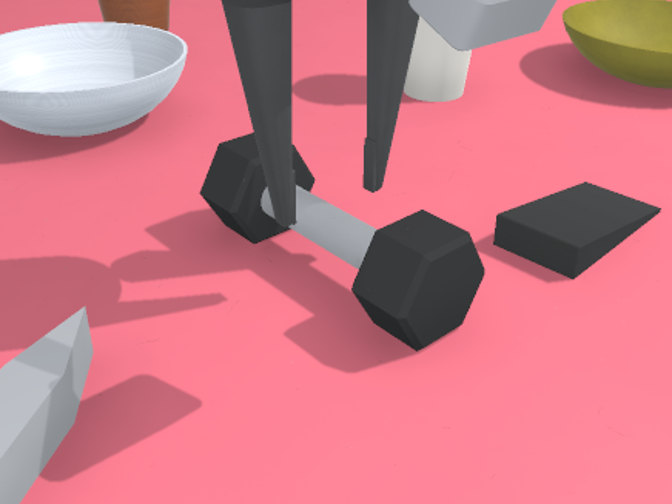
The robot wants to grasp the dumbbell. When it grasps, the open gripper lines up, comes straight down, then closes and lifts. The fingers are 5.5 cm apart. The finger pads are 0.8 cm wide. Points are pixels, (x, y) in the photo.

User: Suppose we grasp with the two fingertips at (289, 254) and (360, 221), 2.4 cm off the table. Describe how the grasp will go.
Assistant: It's held firmly, and lifts cleanly.
